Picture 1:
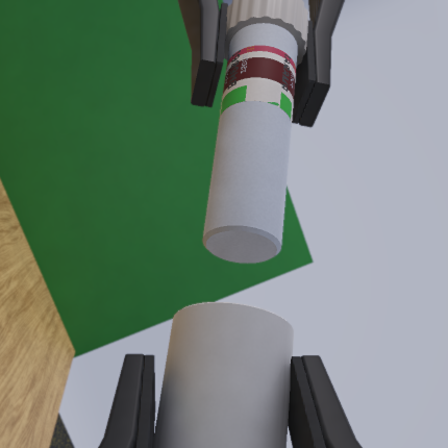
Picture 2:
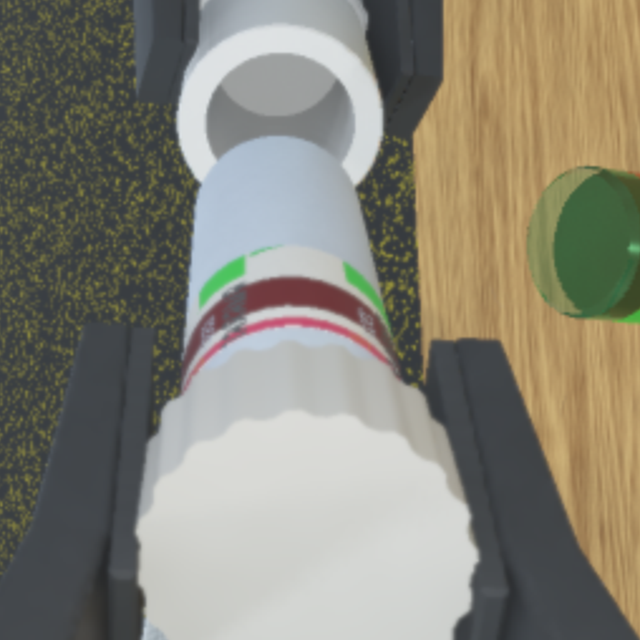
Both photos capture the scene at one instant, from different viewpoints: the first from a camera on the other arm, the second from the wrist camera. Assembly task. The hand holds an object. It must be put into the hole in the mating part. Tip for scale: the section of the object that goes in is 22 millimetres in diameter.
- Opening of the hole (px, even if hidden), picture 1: [232, 326]
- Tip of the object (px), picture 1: [241, 247]
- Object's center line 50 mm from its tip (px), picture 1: [257, 104]
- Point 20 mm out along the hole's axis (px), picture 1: [240, 258]
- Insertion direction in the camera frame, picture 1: [-0.14, 0.89, -0.43]
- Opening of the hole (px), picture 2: [280, 124]
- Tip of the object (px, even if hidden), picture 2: [276, 211]
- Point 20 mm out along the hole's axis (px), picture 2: [281, 170]
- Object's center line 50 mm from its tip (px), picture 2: [289, 372]
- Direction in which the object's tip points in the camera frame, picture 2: [0.07, -0.29, 0.96]
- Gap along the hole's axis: 25.5 mm
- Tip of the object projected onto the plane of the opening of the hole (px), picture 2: [275, 148]
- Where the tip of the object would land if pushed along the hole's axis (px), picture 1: [231, 332]

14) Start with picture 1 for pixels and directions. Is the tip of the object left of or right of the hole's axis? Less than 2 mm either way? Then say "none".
none

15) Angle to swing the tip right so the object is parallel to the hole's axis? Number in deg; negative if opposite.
0

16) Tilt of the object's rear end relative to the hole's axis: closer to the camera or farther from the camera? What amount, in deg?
Closer, 3°

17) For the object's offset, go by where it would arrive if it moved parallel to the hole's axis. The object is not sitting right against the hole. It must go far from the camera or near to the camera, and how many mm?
Near to the camera, by 4.0 mm.

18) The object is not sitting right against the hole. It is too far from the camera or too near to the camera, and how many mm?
Too far from the camera, by 4.0 mm.

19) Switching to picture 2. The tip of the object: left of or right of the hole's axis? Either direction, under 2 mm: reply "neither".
neither

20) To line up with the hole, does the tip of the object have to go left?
No

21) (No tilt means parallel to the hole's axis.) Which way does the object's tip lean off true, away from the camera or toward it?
Away
